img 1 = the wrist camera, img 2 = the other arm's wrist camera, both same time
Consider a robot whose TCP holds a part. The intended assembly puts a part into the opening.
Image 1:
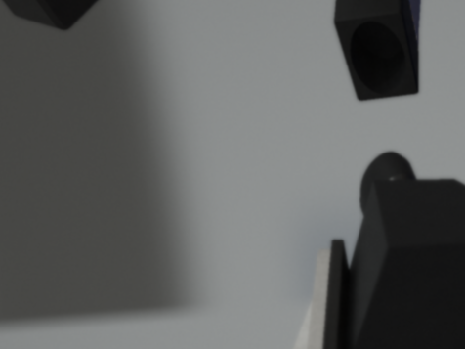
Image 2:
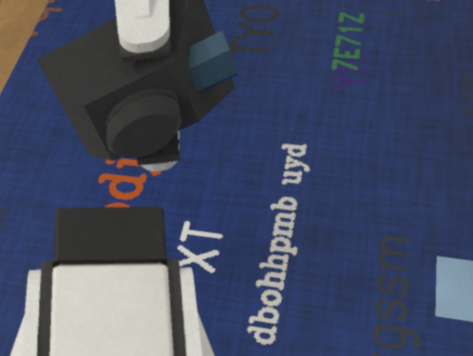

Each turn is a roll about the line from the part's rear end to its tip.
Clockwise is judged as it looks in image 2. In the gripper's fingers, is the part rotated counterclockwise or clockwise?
counterclockwise
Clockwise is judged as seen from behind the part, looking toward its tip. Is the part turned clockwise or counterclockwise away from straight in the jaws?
clockwise
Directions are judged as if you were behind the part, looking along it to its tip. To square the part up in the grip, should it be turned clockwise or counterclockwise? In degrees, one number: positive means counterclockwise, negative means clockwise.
16.8
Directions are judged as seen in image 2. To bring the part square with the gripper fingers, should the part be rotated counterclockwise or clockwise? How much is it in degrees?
16.8° clockwise
